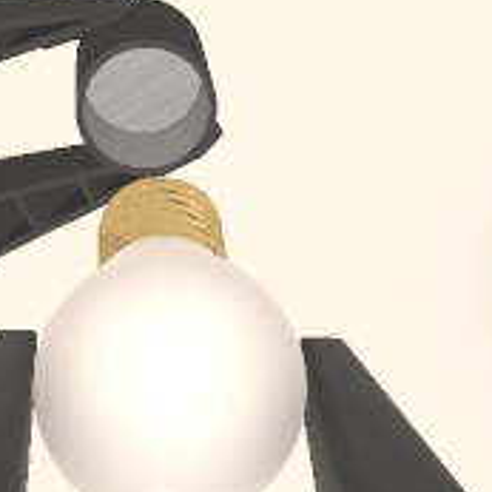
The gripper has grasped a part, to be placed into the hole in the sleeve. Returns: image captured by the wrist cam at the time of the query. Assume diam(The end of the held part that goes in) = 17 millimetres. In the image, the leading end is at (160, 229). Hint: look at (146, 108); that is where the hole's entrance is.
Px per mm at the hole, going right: 6.9
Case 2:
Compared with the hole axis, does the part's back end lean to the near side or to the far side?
Far side
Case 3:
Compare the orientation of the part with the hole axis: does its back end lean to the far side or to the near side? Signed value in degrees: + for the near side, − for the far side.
-7
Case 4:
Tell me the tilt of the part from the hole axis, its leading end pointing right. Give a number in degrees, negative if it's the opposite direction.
2
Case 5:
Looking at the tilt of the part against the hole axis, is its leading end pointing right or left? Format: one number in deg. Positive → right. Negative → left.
2
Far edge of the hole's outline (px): (153, 167)
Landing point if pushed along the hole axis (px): (154, 178)
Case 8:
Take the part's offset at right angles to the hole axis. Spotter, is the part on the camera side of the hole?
No
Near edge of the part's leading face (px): (153, 178)
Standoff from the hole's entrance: 20.2 mm
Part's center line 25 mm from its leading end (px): (166, 331)
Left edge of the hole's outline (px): (84, 116)
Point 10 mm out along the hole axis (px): (149, 129)
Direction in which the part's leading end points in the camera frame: [0.00, -0.37, 0.93]
